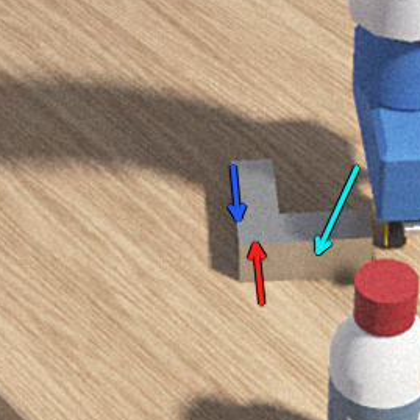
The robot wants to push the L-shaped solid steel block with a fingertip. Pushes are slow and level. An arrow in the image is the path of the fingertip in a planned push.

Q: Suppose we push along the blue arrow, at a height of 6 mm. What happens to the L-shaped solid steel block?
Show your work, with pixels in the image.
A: The push goes from (233, 166) to (238, 218).
In the image, it goes mostly down.
The center of mass is at (284, 230). Projected to the push's height, it's at (284, 241).
The push's line passes left of the center of mass.
Pushing down, left of the center of mass, turns it counterclockwise.
Answer: It slides, and turns counterclockwise by about 15° (seen from above).
